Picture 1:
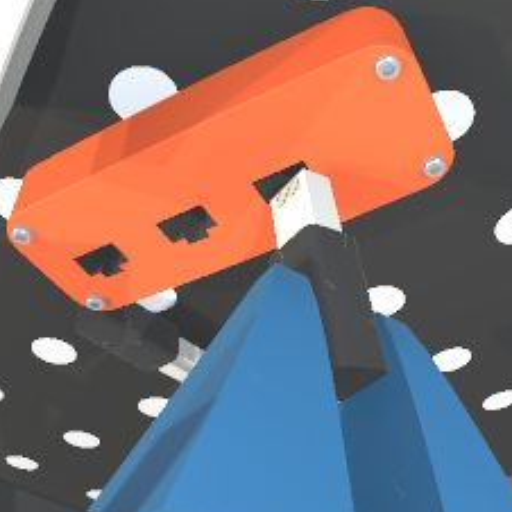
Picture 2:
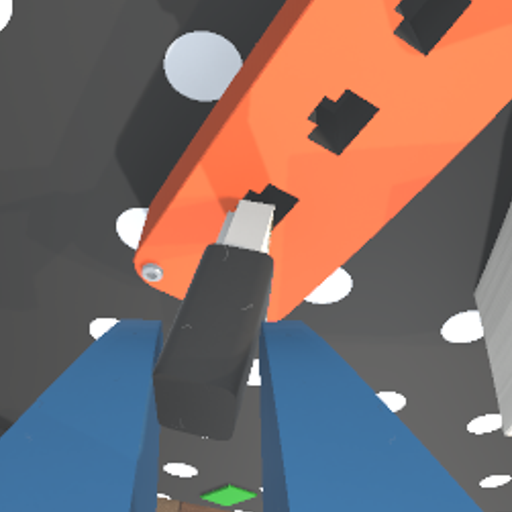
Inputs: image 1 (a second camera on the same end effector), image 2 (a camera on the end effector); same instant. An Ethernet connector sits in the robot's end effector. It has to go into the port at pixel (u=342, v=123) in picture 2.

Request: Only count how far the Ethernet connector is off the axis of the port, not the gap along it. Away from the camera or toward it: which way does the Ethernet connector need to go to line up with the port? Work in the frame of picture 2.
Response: toward

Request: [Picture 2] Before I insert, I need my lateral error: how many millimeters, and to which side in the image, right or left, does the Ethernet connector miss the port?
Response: 16.2 mm, left

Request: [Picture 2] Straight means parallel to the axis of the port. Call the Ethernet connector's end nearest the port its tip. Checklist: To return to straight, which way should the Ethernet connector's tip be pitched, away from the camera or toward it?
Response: The tip should be pitched 5.3° toward the camera.

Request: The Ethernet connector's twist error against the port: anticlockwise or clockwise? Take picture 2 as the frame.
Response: The twist error is anticlockwise.

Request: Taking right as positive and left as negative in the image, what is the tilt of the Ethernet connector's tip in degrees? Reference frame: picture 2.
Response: 8.0°
